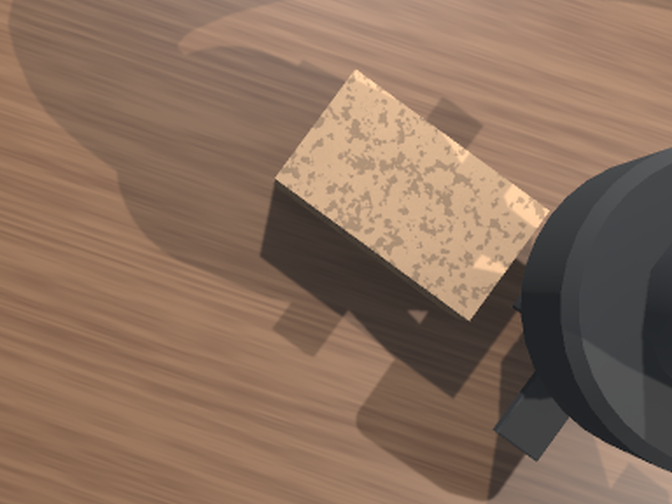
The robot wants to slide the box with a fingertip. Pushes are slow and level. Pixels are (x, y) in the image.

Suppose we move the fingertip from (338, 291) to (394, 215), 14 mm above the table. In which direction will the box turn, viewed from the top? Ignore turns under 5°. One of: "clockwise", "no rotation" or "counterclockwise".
no rotation
